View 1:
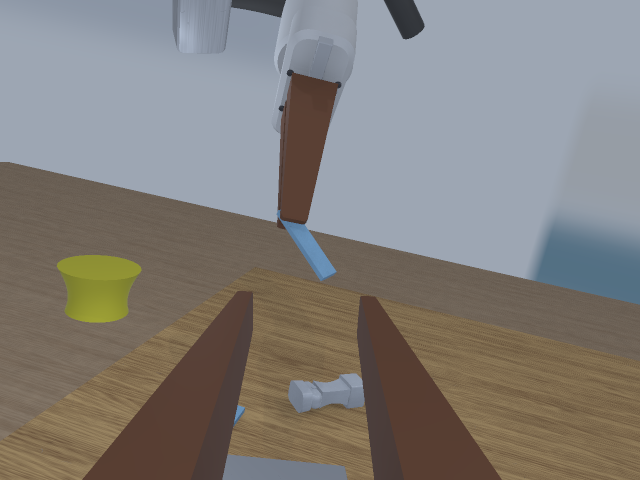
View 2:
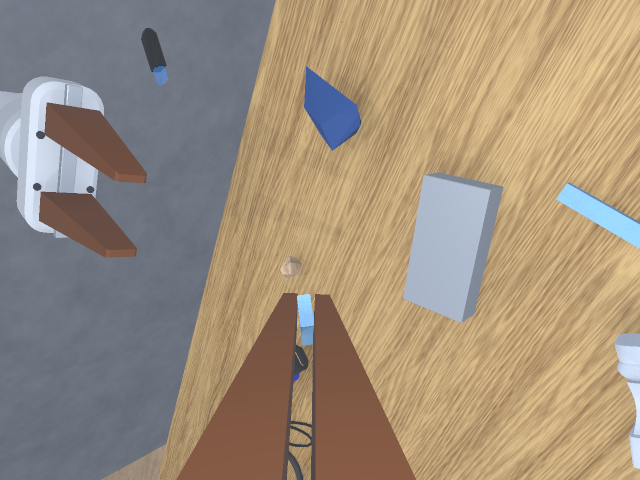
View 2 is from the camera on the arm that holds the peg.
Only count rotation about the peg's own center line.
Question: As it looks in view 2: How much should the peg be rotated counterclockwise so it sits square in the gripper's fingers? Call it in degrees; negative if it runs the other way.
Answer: -10
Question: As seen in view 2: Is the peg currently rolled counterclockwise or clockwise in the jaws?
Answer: counterclockwise
